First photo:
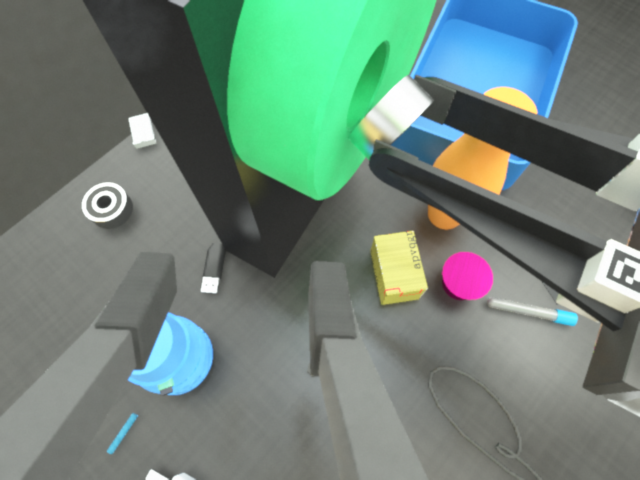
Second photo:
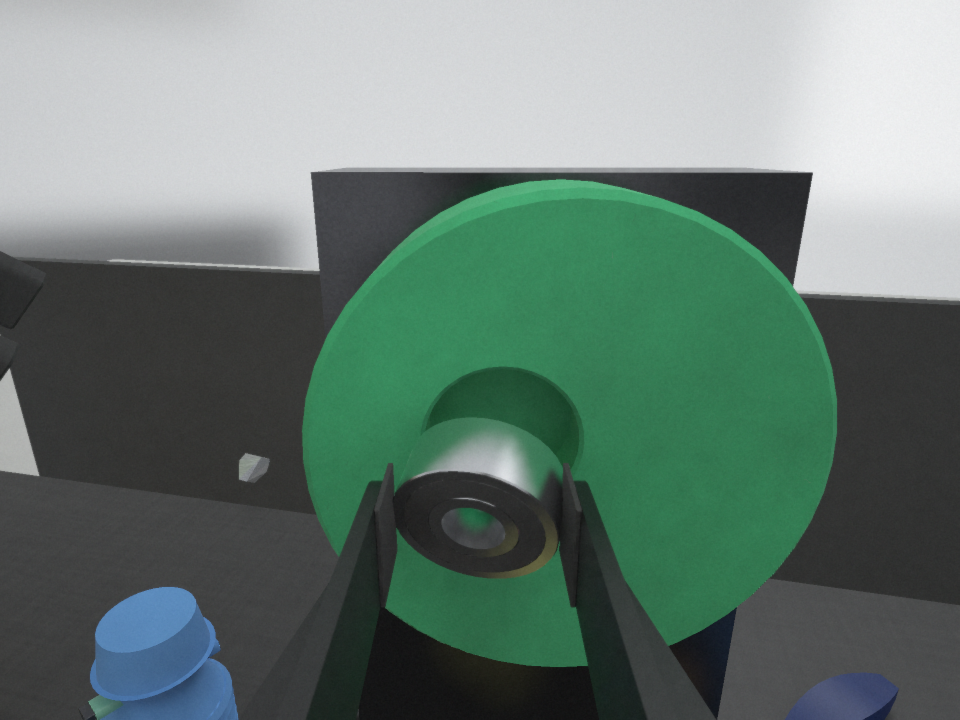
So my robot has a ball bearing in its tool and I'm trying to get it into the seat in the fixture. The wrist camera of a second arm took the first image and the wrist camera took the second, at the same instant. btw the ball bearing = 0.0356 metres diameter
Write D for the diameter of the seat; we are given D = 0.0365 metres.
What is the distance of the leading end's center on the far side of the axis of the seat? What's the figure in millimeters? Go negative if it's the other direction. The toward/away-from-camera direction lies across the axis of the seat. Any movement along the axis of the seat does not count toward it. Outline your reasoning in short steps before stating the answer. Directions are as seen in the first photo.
The first photo: leading end at (377,107), seat at (368,87)
The second photo: leading end at (486,475), seat at (502,443)
Let g be the gap along the axis, d the offset away from the first photo's camera, and s the offset downward in the first photo
s ≈ 5.7 mm
In the first photo it looks 6.9 mm out along the axis: 0.97 g + 0.24 d = 6.9
In the second photo it looks 6.9 mm out along the axis: 0.46 g + 0.73 d + 0.51 s = 6.9
Solving: g = 6.8 mm, d = 1.2 mm
=> 1.2

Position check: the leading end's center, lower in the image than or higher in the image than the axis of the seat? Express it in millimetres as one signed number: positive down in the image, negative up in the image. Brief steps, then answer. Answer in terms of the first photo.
Leading end at (377,107), seat at (368,87)
Gap along the axis ≈ 6.8 mm
Pushed straight in, it lands at (363,101)
Its miss has a component of 14.2 px down in the image
Scale that way ≈ 2.51 px/mm
Offset = 14.2 / 2.51 = 5.7 mm
=> 5.7

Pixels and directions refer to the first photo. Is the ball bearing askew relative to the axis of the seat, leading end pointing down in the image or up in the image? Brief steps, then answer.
Leading end at (377,107)
10 mm back along its center line: (394,124)
If it were straight, that would be at (399,117)
The difference has a component of 8.8 px down in the image
At about 2.5 px/mm, that's 8.8 / 2.5 = 3.5 mm
Its tail end leans asin(3.5 / 10) = 20° that way, so its leading end points up in the image
=> Up

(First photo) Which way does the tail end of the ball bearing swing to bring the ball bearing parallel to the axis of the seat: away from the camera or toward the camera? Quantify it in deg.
Toward, 8°

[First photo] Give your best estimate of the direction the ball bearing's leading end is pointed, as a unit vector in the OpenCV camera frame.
[-0.71, -0.70, -0.06]

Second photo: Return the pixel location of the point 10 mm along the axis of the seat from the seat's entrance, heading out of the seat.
(503,464)

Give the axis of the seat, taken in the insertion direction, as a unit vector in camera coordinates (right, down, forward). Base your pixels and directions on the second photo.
[0.01, -0.33, 0.94]

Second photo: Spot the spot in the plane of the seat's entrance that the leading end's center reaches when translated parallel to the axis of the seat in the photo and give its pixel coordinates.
(486,460)

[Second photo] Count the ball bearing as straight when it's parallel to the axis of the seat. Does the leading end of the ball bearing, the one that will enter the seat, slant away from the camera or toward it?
toward

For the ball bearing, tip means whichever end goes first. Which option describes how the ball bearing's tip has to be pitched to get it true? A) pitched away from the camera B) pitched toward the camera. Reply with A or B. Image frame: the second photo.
A

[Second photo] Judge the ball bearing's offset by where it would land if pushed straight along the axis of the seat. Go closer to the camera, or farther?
Closer.
